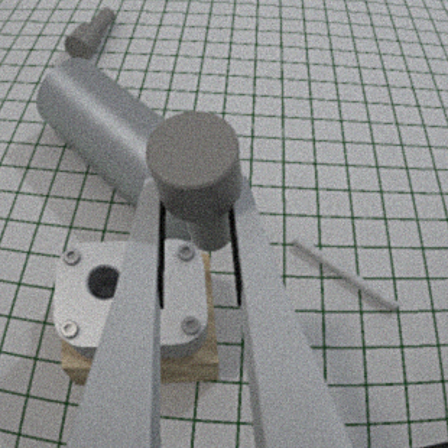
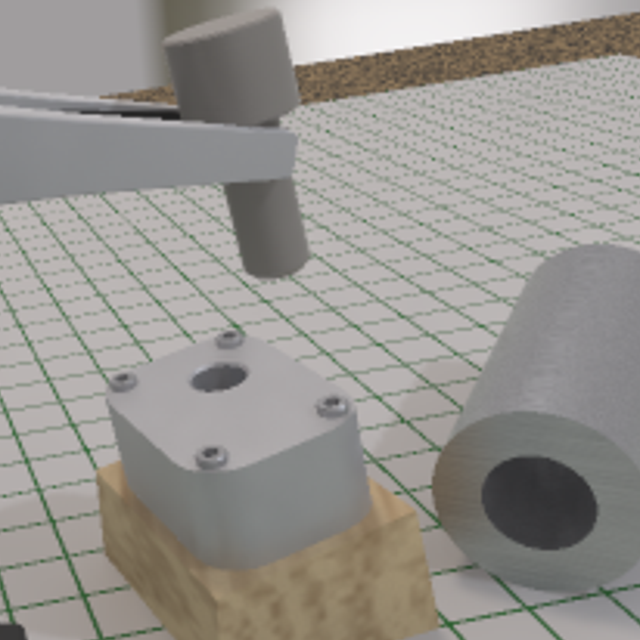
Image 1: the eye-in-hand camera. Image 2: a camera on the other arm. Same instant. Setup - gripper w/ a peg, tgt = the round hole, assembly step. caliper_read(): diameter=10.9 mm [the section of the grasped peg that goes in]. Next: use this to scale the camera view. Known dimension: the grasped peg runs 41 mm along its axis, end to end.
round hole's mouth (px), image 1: (104, 282)
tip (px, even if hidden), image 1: (211, 234)
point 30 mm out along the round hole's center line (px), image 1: (85, 245)
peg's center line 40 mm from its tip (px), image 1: (192, 150)
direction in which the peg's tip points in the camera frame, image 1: [0.05, 0.60, 0.79]
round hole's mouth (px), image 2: (218, 376)
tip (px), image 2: (278, 270)
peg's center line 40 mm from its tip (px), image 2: (221, 33)
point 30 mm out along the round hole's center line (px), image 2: (188, 240)
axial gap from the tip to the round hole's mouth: 34 mm
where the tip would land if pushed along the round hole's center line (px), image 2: (312, 444)
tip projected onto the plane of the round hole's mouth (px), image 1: (210, 278)

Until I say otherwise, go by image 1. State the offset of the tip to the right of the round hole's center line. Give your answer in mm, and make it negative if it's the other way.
33

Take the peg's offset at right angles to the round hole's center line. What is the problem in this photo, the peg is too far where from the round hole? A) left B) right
B

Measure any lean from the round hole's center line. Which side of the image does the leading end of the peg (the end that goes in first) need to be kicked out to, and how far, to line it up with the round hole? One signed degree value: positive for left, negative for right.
5.7°
